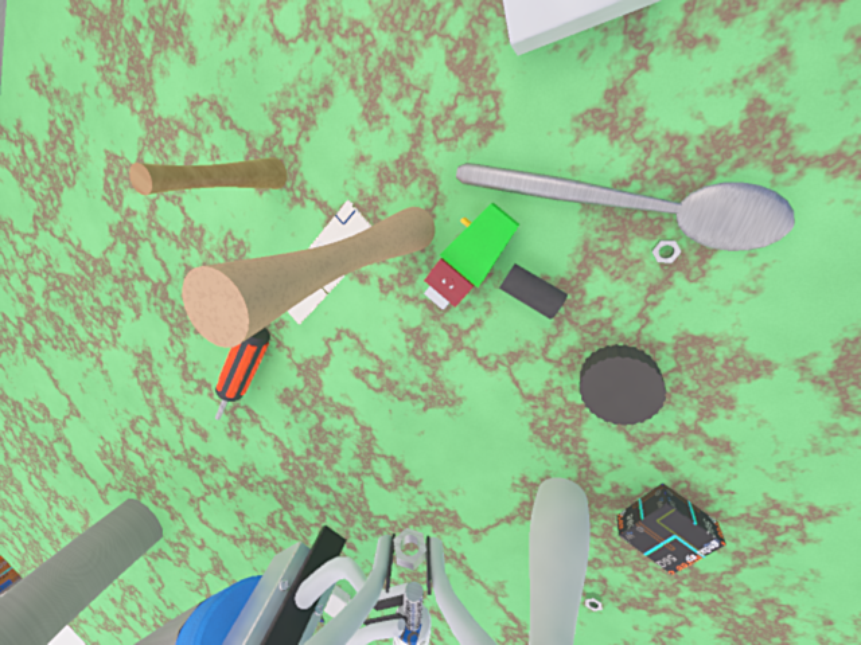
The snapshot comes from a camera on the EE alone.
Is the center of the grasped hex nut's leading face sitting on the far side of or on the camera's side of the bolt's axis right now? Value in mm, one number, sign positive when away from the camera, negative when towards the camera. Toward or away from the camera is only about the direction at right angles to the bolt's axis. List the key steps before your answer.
Leading end at [410, 552], bolt at [414, 591]
Gap along the axis ≈ 0.9 mm
Pushed straight on, it lands at [410, 553]
Its miss has a component of 37.4 px away from the camera
Scale that way ≈ 3.46 px/mm
Offset = 37.4 / 3.46 = 10.8 mm
So: +10.8
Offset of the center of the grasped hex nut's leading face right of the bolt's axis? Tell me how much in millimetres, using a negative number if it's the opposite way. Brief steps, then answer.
Leading end at [410, 552], bolt at [414, 591]
Gap along the axis ≈ 0.9 mm
Pushed straight on, it lands at [410, 553]
Its miss has a component of 5.6 px left
Scale that way ≈ 3.16 px/mm
Offset = 5.6 / 3.16 = 1.8 mm
So: -1.8
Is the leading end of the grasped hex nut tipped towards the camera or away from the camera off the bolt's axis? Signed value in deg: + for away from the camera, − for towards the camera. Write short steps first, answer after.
If it were straight, the grasped hex nut would be seen about 25° from end-on
It's seen about 24° from end-on
Its back end leans 25 - 24 = 1° towards the camera, so its leading end points away from the camera
So: +1
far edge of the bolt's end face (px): [414, 581]
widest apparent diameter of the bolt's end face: 22 px
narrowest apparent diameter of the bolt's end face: 19 px
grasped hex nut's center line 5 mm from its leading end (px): [409, 545]
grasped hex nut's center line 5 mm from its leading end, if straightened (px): [410, 544]
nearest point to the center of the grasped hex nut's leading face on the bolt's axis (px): [414, 590]
